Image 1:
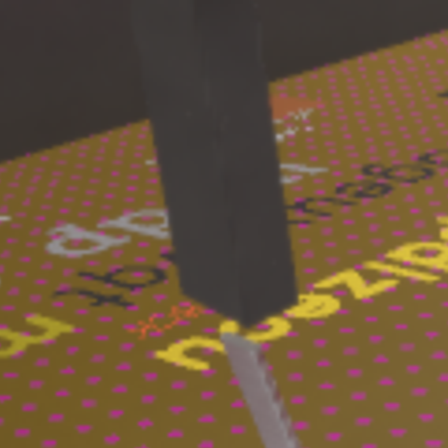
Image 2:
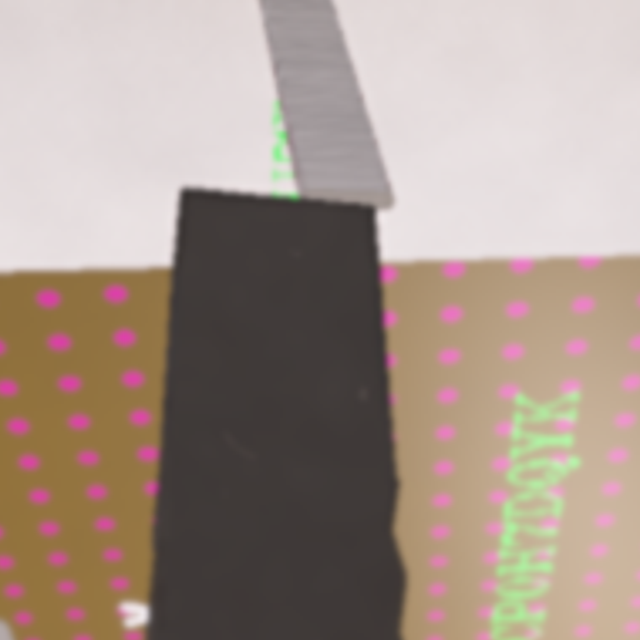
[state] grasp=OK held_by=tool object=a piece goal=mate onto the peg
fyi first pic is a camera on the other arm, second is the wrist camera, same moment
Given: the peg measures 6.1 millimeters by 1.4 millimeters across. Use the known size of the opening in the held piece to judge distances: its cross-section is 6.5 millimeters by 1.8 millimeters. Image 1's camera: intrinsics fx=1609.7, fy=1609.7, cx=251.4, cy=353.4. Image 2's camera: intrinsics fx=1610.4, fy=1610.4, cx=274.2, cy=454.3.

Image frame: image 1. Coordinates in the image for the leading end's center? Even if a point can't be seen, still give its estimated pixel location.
x=239, y=300
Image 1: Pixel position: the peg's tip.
x=239, y=341
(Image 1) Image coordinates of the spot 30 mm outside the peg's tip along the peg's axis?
x=131, y=79
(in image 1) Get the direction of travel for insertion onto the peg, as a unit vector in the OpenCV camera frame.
[0.32, 0.79, 0.53]
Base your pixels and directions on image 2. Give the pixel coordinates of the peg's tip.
x=346, y=200
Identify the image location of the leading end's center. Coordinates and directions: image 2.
x=272, y=237
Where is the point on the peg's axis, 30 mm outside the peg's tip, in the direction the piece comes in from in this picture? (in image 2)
x=419, y=485
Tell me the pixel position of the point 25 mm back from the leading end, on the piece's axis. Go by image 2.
x=273, y=573
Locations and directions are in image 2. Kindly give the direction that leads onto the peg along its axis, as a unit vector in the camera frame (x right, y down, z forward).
[-0.08, -0.57, 0.82]
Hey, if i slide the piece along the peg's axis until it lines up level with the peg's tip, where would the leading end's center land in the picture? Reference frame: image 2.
x=263, y=182
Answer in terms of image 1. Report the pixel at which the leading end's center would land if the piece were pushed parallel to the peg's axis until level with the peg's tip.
x=264, y=360
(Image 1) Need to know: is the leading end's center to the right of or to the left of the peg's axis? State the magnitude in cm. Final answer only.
Right, 0.15 cm
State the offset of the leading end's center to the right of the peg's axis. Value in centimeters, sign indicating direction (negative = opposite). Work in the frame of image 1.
0.15
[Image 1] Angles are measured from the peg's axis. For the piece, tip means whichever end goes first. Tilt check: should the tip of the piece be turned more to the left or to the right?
right
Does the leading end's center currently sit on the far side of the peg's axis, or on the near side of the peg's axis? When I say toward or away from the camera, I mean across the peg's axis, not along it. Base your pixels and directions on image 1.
Near side
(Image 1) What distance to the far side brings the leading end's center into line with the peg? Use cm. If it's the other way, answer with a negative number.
0.51
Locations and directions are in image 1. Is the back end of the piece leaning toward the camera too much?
No
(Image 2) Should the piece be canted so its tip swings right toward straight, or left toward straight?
Left
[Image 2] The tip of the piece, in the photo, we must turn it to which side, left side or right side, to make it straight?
left
